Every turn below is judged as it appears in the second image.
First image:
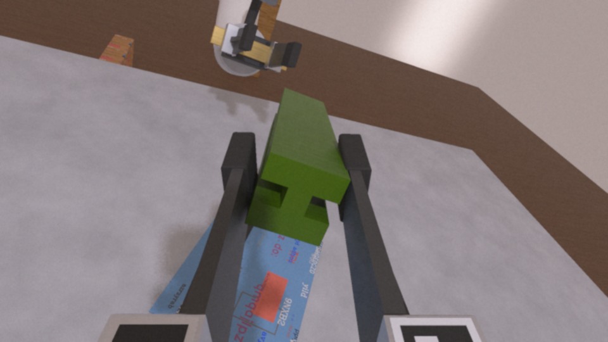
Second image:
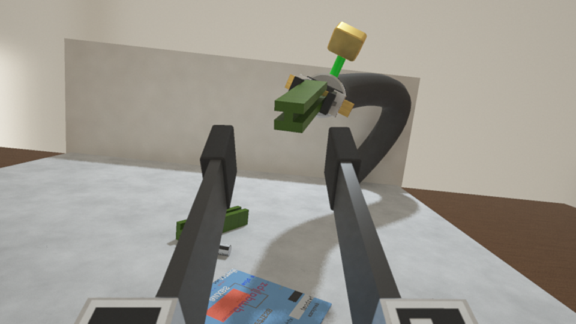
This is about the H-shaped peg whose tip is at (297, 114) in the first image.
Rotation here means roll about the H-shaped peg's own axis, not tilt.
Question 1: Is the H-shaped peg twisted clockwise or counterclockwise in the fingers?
Counterclockwise
